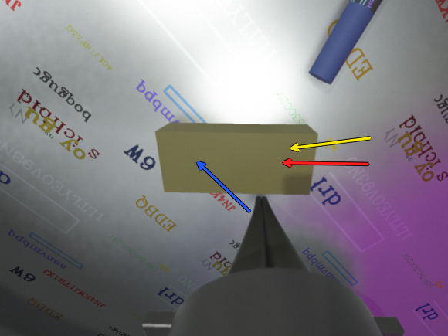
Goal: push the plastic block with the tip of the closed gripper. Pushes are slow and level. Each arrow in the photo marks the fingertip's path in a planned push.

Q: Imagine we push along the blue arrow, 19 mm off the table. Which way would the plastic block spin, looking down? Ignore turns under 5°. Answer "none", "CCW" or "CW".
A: CW
